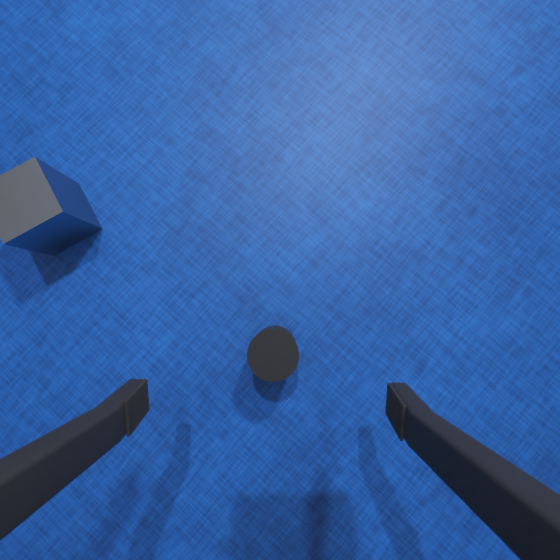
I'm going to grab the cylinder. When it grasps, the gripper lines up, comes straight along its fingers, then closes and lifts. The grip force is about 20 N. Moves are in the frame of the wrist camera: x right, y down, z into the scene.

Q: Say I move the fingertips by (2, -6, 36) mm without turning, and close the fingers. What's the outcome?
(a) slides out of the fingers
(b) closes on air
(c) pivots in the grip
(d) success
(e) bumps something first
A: d

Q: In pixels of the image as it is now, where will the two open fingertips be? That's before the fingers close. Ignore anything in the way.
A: (183, 355) and (365, 357)
